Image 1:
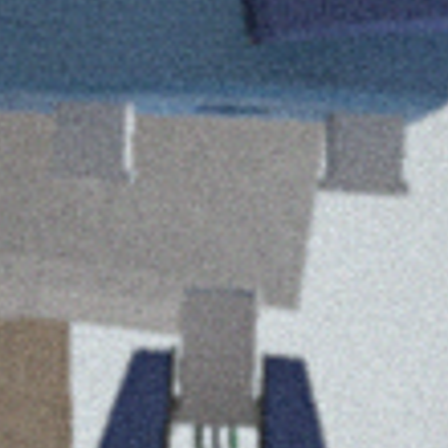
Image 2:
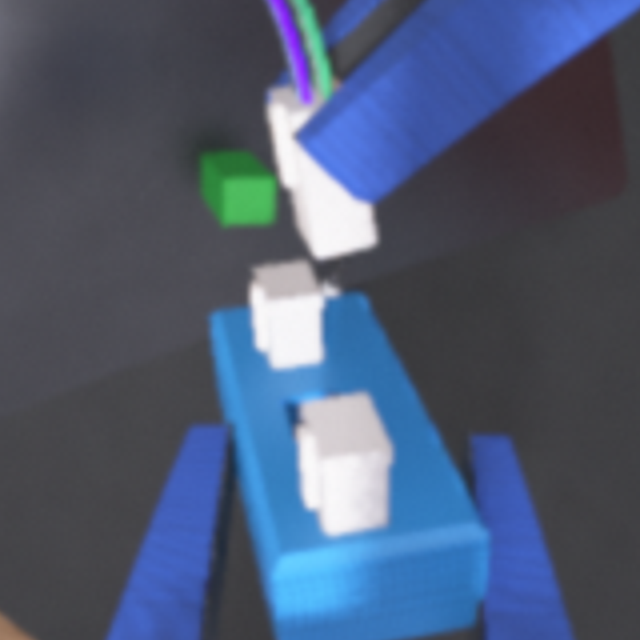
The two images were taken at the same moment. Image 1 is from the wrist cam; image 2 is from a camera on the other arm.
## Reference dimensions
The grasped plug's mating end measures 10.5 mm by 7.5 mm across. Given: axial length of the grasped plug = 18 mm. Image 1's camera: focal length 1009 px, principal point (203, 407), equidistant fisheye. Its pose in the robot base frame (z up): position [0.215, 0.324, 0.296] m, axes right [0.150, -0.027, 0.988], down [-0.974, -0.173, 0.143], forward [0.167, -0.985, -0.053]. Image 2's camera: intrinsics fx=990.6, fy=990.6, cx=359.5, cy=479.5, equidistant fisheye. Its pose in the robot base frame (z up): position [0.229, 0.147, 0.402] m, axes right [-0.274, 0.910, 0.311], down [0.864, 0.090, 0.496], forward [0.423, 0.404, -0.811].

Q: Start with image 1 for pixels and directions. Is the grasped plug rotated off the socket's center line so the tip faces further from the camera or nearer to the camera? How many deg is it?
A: Nearer, 7°
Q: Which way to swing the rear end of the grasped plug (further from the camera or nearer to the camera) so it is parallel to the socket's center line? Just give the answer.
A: Nearer
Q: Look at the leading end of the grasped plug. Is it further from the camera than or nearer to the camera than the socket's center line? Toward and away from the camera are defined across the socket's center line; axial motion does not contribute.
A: Nearer
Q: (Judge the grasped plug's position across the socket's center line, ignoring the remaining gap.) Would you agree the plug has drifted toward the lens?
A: Yes
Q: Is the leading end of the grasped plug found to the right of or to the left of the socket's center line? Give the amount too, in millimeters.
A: 0 mm
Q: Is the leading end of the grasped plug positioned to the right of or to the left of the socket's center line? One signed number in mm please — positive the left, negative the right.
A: 0
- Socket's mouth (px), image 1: (230, 110)
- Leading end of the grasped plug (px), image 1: (221, 291)
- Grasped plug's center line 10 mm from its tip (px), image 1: (218, 361)
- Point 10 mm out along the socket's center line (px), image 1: (227, 179)
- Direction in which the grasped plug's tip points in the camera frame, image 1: [0.04, -0.96, -0.28]
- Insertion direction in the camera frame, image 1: [0.04, -0.98, -0.17]
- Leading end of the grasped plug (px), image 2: (336, 236)
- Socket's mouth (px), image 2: (316, 415)
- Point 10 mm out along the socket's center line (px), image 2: (312, 351)
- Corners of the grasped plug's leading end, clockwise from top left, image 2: (298, 227), (354, 214), (377, 245), (317, 259)
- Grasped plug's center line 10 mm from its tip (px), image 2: (324, 161)
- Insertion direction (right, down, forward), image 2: [0.02, 0.79, 0.61]
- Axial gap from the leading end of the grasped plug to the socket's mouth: 26 mm
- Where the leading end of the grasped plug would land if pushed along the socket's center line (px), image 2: (343, 409)
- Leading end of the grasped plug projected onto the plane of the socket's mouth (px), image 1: (228, 106)
